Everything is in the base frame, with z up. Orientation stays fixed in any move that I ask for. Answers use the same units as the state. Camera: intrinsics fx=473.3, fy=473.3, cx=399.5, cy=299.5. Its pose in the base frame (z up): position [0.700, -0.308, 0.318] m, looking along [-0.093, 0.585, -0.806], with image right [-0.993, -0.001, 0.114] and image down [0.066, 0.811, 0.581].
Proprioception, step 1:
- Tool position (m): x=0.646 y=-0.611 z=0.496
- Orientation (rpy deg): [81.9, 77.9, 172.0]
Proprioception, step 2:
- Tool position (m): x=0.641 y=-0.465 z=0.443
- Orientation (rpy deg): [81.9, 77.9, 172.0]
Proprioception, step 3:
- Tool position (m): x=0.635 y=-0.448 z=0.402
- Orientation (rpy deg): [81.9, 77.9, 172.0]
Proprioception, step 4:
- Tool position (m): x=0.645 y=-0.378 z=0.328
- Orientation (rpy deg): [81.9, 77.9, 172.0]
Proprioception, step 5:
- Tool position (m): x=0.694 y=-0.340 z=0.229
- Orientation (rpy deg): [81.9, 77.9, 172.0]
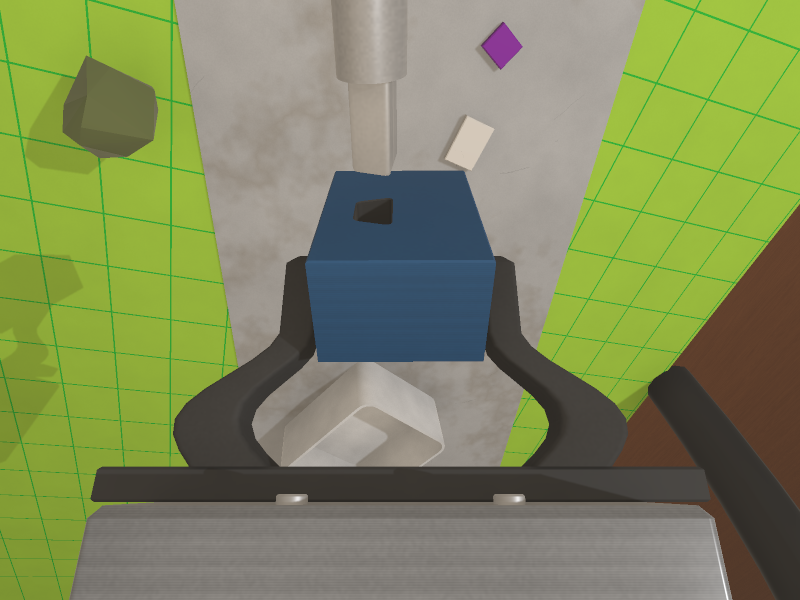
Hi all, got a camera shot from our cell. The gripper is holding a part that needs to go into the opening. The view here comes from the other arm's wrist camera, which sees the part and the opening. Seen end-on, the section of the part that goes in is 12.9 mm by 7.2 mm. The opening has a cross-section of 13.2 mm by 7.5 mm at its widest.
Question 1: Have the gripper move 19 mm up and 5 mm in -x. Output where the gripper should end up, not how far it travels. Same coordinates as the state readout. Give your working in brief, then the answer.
Now at x=0.694 y=-0.340 z=0.229
Move by x=-0.005 y=0.000 z=0.019
x: 0.694 - 0.005 = 0.689
y: -0.340 + 0.000 = -0.340
z: 0.229 + 0.019 = 0.248
Answer: x=0.689 y=-0.340 z=0.248
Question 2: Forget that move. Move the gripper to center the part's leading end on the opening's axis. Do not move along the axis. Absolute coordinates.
x=0.694 y=-0.340 z=0.226
